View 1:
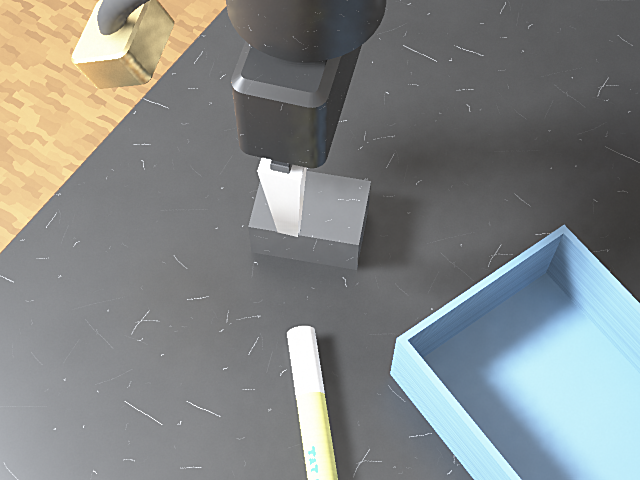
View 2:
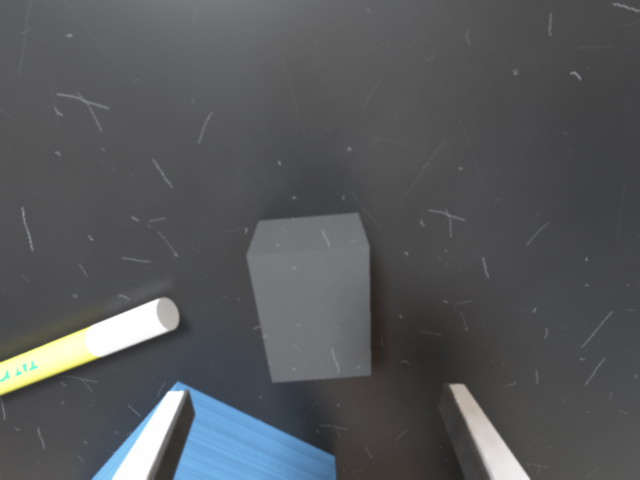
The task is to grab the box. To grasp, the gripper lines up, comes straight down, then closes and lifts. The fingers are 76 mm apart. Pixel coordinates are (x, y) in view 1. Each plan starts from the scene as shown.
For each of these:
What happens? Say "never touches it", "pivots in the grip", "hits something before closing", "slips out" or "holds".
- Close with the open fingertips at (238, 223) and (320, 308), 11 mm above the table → slips out
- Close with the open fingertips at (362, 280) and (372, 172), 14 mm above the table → holds
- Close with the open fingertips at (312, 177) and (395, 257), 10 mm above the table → slips out
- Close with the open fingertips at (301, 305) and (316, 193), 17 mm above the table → hits something before closing
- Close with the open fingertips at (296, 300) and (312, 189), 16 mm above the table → hits something before closing
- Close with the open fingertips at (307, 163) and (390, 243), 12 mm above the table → slips out
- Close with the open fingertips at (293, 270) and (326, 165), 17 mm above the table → holds
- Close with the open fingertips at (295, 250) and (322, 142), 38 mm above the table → never touches it
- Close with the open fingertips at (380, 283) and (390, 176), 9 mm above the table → never touches it
